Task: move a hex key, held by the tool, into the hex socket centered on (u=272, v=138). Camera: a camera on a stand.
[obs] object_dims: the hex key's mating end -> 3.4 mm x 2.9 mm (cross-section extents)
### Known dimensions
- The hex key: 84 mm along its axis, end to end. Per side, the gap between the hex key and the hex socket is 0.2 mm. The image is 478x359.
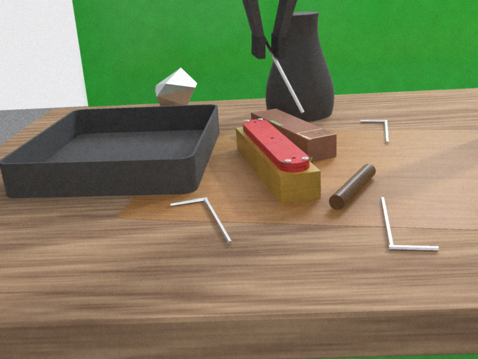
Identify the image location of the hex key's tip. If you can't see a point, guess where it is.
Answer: (302, 112)

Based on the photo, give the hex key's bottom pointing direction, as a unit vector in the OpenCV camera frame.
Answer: [0.47, 0.88, 0.06]

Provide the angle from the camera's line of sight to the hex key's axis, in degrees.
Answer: 90°

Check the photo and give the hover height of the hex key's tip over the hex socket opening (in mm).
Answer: 21.3 mm

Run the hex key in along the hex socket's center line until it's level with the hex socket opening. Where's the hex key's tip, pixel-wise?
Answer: (303, 135)

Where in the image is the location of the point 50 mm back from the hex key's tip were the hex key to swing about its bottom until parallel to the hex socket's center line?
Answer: (301, 56)

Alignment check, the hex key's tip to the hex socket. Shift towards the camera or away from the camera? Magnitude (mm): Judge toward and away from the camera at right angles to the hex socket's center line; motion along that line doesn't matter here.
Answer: Hard to tell from this view: probably between 13.0 mm towards and 1.0 mm away. A closer look or another angle would help.

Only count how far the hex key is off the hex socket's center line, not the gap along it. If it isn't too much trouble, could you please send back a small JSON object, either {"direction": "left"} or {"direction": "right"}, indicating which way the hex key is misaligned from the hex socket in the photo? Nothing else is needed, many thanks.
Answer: {"direction": "right"}

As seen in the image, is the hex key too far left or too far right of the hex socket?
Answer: Too far right

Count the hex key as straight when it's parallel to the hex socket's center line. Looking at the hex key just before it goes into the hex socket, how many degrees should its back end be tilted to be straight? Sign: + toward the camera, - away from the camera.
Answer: +14°

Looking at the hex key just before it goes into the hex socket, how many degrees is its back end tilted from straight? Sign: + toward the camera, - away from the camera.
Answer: -14°

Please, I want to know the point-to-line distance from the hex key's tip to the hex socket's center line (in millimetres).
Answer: 28.6 mm
